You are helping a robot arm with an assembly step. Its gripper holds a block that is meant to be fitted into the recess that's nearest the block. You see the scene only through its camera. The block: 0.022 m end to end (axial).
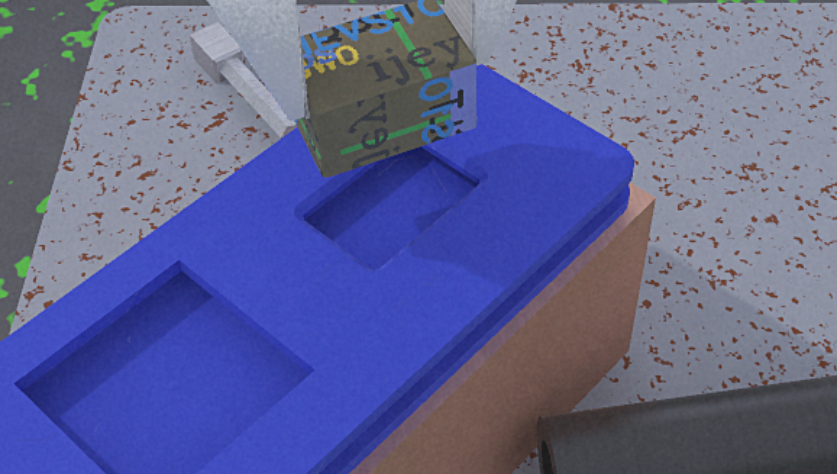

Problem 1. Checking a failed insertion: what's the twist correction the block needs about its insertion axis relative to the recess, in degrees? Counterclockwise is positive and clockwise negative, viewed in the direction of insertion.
24°
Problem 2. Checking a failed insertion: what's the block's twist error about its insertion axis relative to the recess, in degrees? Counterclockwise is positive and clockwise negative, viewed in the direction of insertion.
-24°
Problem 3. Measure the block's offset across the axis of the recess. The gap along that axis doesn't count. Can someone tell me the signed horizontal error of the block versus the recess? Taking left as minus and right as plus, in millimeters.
-2 mm
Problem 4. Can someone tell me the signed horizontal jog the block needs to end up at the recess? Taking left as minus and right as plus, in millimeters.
+2 mm
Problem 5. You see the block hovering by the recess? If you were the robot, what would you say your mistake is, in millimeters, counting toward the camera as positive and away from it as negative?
-2 mm
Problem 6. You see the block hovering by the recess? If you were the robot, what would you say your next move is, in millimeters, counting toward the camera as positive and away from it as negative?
+2 mm
